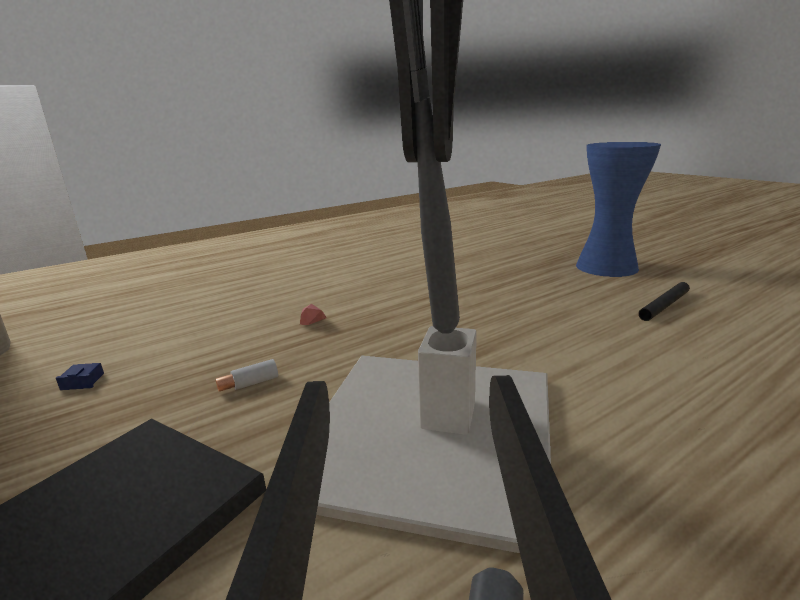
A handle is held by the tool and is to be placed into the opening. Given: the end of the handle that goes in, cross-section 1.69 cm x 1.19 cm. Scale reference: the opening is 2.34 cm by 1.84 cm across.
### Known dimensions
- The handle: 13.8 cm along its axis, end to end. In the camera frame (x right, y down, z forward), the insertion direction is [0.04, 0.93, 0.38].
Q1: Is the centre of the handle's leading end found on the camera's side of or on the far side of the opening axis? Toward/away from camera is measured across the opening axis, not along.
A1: Camera's side

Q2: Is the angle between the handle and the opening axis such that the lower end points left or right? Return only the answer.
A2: Right

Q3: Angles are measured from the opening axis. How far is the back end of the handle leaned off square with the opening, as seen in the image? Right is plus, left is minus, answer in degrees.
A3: -5°

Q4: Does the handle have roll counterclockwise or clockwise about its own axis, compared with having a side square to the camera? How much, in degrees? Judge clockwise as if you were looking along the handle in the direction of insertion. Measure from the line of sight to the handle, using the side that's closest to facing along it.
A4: Clockwise, 12 deg

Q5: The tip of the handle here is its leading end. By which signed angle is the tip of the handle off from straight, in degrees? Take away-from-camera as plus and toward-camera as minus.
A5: +5°

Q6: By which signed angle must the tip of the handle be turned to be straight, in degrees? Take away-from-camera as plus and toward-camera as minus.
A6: -5°

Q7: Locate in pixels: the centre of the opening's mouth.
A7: (448, 340)

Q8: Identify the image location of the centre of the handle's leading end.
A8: (447, 327)

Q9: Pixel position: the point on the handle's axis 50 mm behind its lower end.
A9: (436, 226)

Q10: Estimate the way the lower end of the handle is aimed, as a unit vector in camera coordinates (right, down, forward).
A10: [0.14, 0.88, 0.45]

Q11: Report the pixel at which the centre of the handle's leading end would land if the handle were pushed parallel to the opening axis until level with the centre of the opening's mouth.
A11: (447, 343)

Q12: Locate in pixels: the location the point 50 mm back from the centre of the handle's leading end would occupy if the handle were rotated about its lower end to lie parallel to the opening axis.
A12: (446, 222)

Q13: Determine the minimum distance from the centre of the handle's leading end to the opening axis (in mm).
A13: 3 mm
